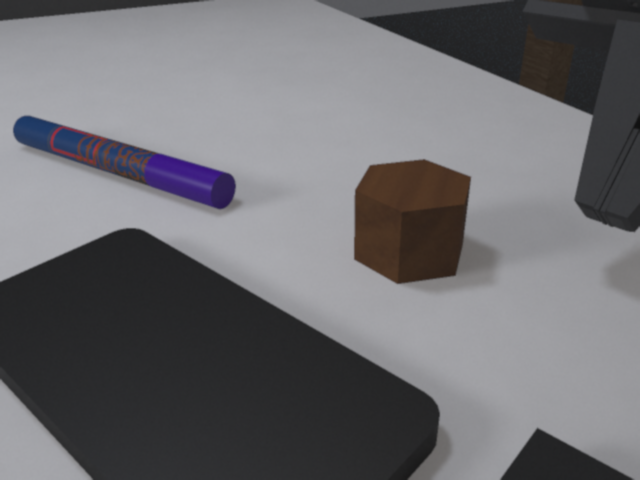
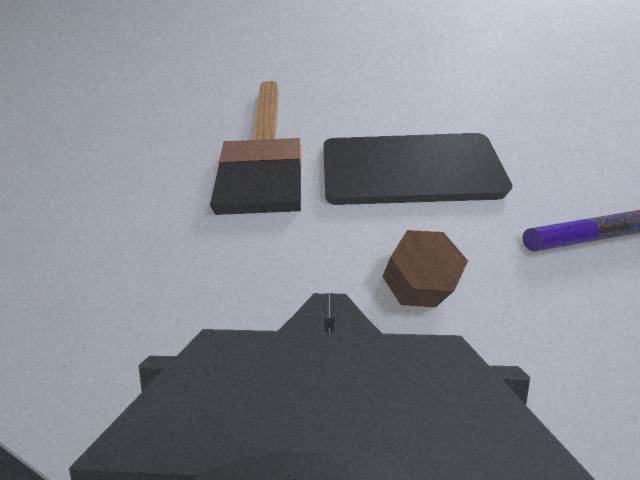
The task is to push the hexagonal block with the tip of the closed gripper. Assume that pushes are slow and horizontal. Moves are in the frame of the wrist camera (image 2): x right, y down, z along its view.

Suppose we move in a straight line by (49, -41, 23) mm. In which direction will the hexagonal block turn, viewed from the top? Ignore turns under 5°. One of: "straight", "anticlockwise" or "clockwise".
clockwise

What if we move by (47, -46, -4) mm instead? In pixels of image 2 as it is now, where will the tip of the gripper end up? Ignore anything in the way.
(418, 221)

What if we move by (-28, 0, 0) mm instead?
(278, 307)
